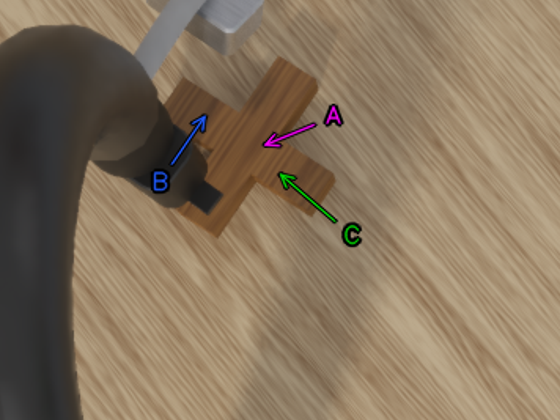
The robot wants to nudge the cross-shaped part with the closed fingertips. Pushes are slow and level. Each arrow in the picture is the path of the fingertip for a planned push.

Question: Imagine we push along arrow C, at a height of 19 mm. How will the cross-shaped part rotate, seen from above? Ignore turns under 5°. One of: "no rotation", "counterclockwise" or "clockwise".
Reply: no rotation
